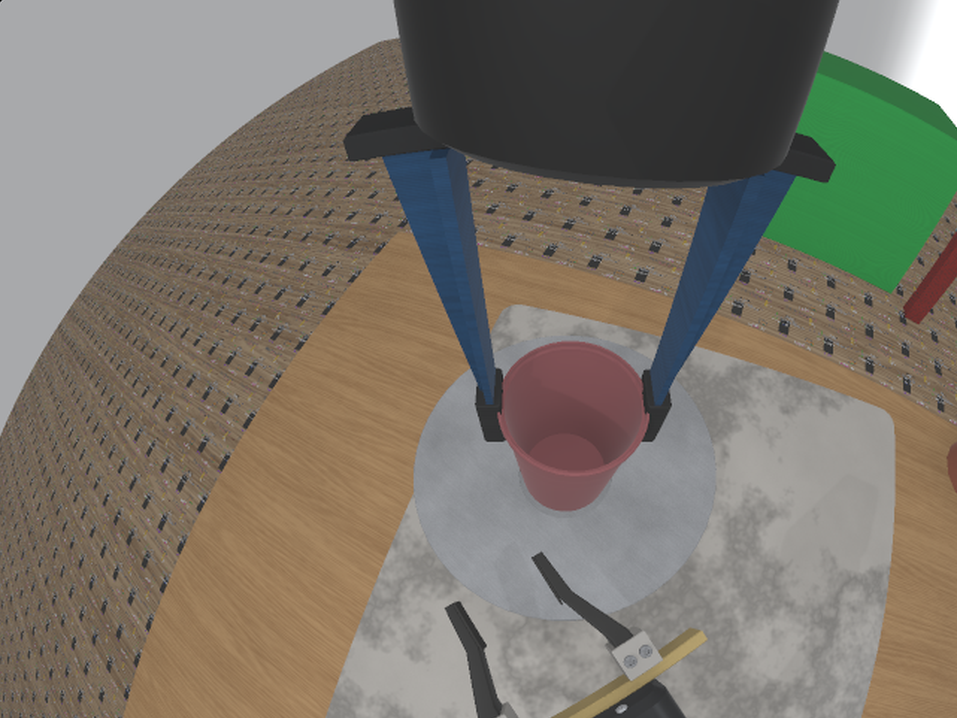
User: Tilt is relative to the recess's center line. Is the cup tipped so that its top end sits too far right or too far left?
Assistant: right

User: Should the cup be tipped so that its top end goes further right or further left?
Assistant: left

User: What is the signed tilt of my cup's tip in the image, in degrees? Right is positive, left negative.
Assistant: -5°

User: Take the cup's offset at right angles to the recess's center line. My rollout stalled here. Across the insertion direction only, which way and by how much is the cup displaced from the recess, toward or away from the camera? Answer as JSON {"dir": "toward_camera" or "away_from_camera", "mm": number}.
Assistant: {"dir": "toward_camera", "mm": 8}
